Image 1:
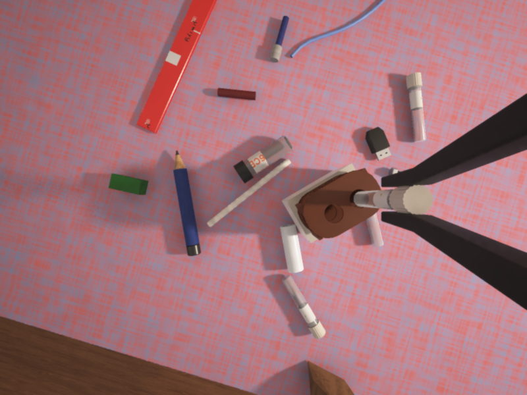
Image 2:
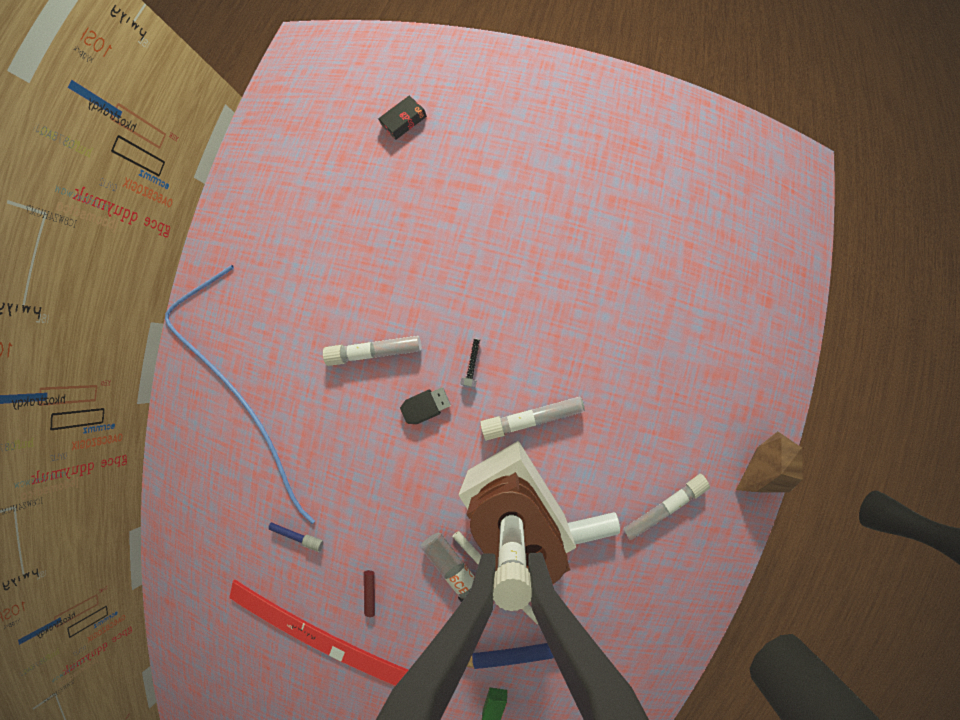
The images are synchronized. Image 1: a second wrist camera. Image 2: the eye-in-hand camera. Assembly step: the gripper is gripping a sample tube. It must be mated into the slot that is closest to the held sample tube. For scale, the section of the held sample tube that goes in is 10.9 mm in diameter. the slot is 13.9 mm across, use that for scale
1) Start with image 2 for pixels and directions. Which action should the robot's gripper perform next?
It's lined up and straight, so guide it straight in.
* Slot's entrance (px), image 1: (359, 198)
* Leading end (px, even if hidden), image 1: (360, 198)
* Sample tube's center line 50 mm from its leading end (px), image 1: (395, 199)
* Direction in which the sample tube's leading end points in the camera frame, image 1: [0.00, 0.00, 1.00]
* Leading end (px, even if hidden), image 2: (511, 524)
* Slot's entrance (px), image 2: (511, 524)
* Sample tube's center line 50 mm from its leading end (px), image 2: (512, 570)
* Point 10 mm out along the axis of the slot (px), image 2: (511, 531)
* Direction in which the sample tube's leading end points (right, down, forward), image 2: [0.07, 0.01, 1.00]
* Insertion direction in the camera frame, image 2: [0.07, 0.01, 1.00]
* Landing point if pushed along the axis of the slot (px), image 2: (511, 523)
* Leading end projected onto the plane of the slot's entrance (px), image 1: (359, 198)
